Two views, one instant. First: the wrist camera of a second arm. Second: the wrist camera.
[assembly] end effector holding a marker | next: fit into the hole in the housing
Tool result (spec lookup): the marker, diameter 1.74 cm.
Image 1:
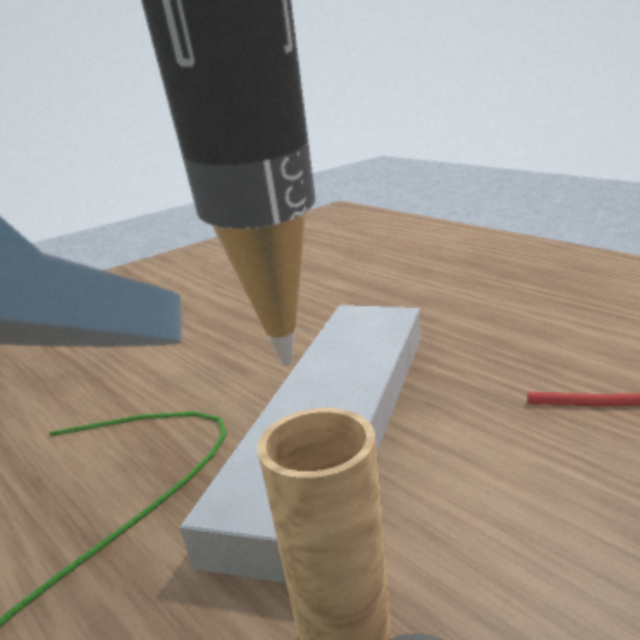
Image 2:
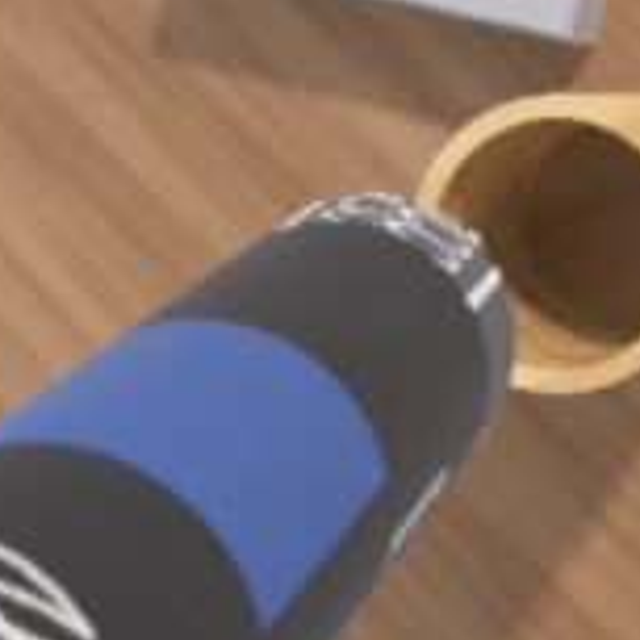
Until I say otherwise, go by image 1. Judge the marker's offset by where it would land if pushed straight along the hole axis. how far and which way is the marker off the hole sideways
3.1 mm left
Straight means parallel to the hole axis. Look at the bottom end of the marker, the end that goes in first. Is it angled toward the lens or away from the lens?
away
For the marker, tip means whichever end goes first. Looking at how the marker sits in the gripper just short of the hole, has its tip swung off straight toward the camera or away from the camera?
Its tip has swung 8° away from the camera.
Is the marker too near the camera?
No
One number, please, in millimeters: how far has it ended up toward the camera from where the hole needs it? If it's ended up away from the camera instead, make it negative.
-1.7 mm
